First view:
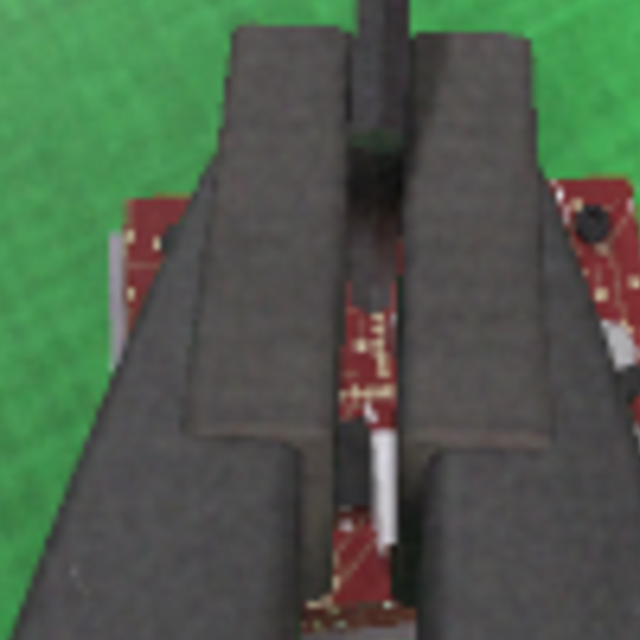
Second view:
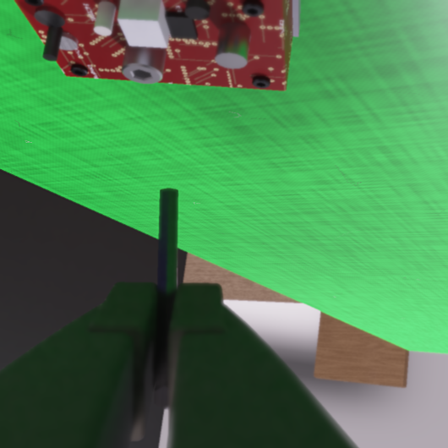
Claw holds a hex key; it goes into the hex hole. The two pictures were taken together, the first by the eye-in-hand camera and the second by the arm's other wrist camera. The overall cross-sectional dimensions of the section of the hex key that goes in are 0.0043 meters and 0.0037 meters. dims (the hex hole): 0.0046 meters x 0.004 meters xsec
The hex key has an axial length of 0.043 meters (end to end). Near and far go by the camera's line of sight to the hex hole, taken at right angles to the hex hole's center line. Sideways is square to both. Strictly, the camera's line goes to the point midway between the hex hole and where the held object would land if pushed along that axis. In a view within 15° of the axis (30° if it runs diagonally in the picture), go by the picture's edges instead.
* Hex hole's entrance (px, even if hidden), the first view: (440, 319)
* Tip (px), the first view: (372, 292)
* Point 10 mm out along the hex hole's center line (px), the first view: (458, 288)
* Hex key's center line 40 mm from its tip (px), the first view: (379, 113)
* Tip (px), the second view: (169, 190)
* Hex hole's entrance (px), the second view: (141, 75)
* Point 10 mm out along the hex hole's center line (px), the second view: (134, 117)
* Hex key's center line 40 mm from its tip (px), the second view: (164, 394)
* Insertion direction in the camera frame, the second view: [0.14, -0.97, 0.22]
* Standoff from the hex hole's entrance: 27.1 mm
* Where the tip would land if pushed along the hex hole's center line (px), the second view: (188, 67)
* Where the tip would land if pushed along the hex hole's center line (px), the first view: (333, 377)
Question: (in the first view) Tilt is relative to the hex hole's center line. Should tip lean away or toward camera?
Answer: toward
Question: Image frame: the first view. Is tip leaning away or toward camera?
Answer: away
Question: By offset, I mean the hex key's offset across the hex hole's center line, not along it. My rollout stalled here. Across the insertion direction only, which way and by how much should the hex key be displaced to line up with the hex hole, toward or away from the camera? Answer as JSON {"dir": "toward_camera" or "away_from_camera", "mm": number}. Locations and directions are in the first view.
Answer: {"dir": "away_from_camera", "mm": 10.4}
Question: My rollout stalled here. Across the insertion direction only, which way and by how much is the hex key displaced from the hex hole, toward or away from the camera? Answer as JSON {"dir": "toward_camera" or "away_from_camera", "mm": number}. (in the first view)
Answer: {"dir": "toward_camera", "mm": 10.4}
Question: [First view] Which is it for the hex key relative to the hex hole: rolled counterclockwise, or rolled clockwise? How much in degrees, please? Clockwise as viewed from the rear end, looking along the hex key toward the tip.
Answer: Clockwise, 8 degrees
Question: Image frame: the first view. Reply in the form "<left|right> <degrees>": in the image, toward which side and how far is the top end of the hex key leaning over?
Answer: left 6
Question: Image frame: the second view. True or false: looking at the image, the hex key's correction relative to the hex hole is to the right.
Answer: False
